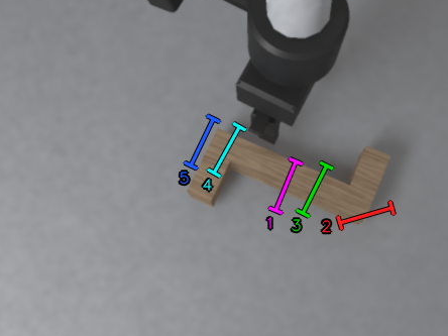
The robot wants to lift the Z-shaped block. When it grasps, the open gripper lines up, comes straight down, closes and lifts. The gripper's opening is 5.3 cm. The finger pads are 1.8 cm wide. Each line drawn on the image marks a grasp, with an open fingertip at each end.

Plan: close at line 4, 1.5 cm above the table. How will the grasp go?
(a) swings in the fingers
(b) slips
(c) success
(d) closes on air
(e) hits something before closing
e
